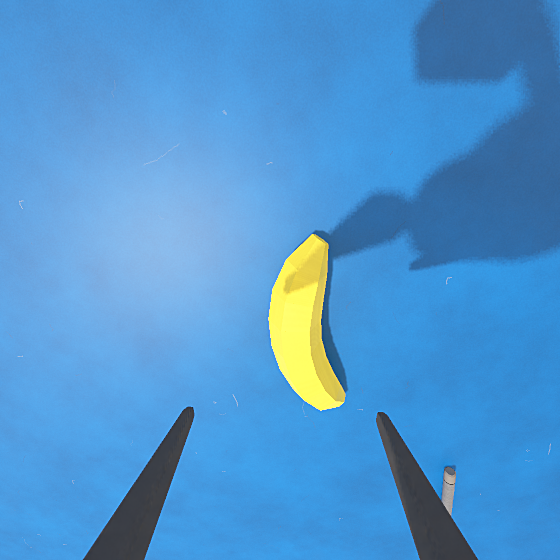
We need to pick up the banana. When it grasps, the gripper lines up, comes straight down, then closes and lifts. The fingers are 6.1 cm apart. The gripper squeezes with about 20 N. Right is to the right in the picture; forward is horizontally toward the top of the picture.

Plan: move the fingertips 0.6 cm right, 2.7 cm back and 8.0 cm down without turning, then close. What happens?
It's held firmly, and lifts cleanly.

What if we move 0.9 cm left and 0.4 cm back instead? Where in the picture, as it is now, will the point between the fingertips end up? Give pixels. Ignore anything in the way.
(259, 422)
